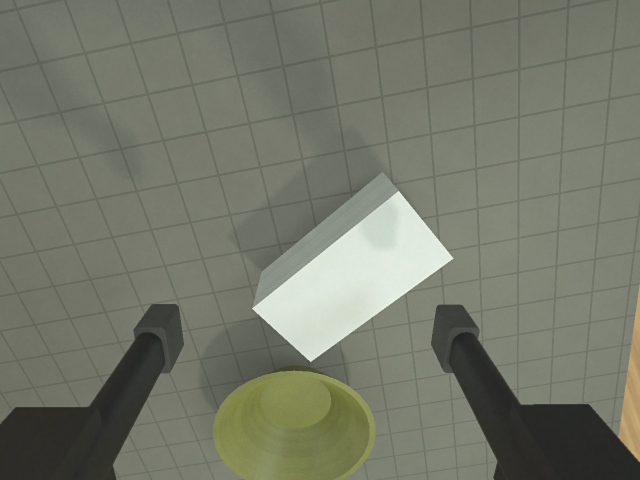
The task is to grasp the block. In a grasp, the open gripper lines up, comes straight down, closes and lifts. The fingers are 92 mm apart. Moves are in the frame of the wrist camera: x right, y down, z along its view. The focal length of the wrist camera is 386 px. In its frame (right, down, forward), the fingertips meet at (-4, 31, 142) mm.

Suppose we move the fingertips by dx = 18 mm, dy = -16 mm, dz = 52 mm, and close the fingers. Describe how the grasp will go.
It's held firmly, and lifts cleanly.

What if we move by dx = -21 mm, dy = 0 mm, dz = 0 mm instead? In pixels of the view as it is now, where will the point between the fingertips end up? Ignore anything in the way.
(250, 325)

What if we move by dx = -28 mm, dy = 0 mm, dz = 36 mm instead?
(249, 308)
